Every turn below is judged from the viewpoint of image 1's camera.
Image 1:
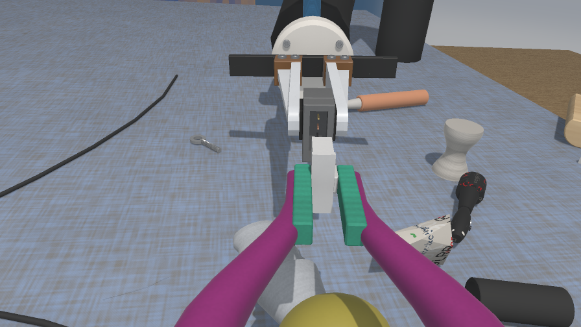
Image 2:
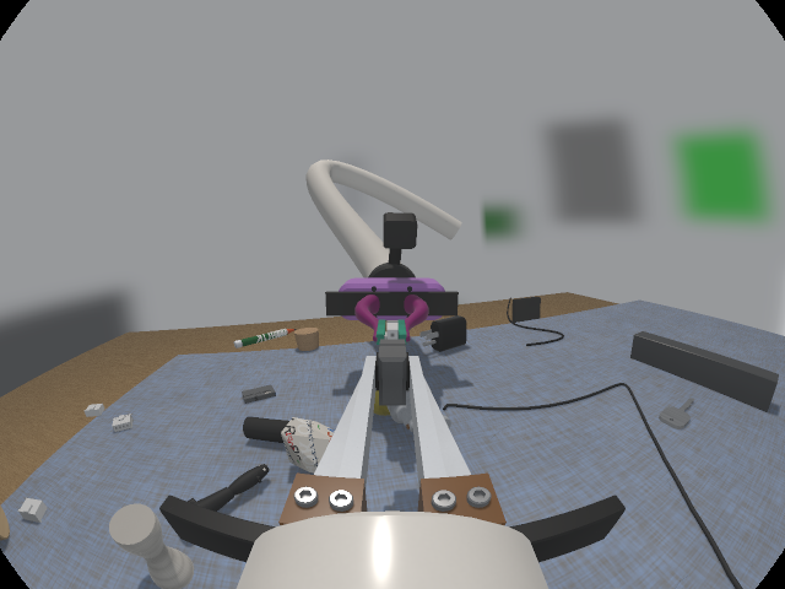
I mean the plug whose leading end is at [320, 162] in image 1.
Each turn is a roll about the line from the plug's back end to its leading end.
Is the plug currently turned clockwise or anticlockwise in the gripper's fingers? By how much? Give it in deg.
0°
